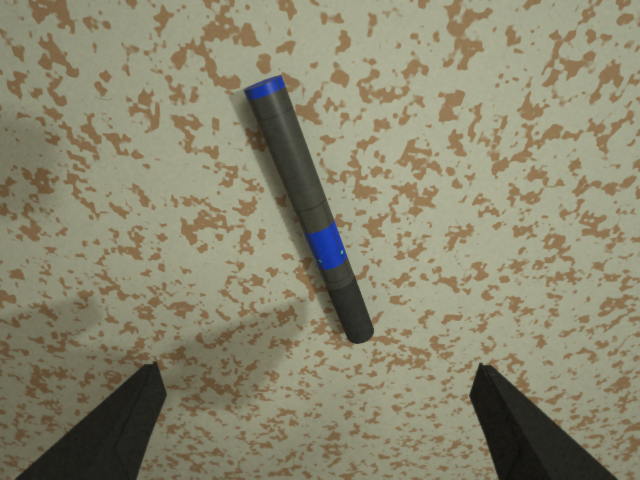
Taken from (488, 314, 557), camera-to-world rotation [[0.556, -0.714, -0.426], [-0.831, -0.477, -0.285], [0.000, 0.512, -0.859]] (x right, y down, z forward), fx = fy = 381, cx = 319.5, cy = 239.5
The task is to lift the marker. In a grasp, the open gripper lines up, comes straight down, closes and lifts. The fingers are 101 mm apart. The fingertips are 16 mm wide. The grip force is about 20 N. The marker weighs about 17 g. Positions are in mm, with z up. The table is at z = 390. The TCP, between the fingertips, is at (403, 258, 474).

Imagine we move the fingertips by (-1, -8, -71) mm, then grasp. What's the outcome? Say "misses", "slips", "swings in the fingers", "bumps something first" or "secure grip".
slips

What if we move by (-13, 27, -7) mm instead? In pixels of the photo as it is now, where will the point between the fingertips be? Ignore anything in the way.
(230, 353)

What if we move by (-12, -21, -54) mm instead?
(340, 315)

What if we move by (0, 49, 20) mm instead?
(149, 372)

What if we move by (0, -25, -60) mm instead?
(362, 295)
